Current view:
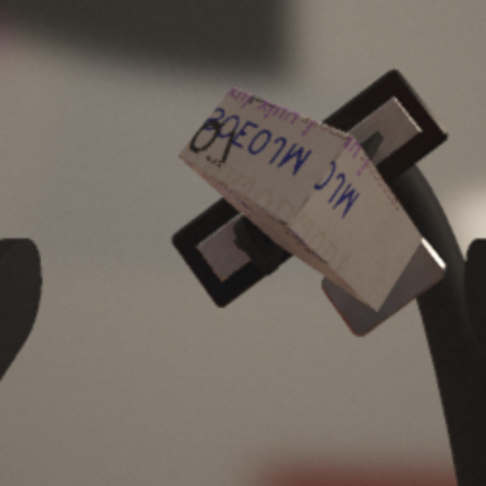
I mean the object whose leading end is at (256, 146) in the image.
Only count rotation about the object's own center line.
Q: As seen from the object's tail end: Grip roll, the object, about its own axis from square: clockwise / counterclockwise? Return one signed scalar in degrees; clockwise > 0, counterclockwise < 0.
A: 22
